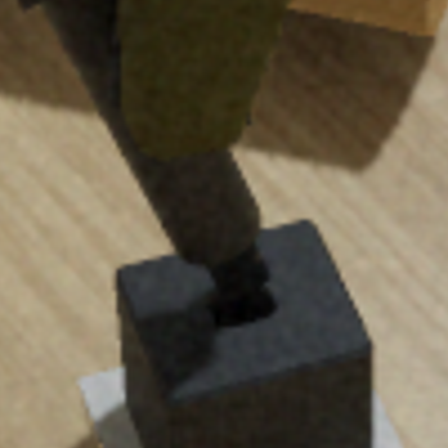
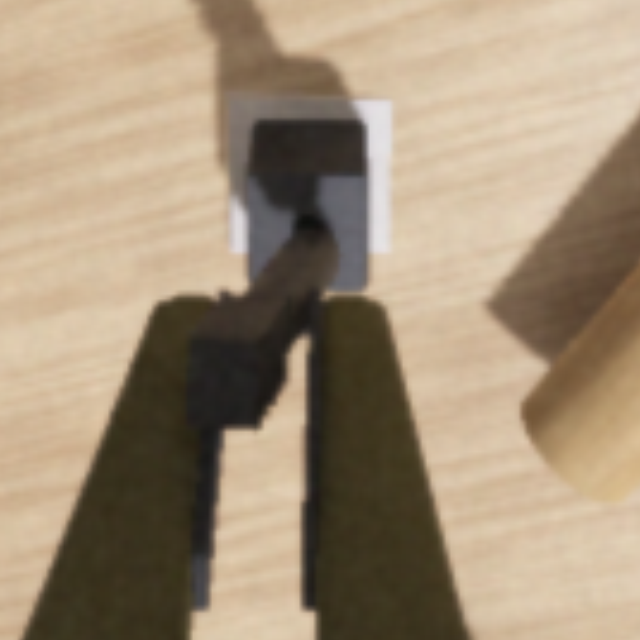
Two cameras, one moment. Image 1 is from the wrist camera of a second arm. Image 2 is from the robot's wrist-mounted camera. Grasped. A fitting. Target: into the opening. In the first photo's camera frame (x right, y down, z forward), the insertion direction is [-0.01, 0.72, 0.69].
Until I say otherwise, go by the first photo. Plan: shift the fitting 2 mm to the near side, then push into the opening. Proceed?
Not yet. Tilt the fitting's tail end 13 degrees right and 12 degrees to the far side, pivoting on its leading end. Then make that move, and push it straight in.

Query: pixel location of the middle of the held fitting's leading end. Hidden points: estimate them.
[244, 279]

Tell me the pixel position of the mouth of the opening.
[242, 306]

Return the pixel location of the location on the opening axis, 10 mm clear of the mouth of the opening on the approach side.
[237, 203]

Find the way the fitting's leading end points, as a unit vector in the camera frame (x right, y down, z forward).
[0.21, 0.54, 0.82]

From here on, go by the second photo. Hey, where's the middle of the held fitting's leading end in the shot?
[322, 242]

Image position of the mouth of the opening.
[307, 233]

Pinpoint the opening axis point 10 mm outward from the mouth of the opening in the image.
[305, 280]

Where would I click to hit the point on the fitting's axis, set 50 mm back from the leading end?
[230, 373]

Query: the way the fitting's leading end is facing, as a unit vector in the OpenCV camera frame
[0.13, -0.06, 0.99]

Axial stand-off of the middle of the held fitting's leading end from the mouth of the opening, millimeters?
1 mm

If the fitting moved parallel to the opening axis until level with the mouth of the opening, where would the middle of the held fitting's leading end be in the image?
[322, 239]

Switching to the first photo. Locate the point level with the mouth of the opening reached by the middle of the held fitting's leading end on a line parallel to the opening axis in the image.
[244, 286]
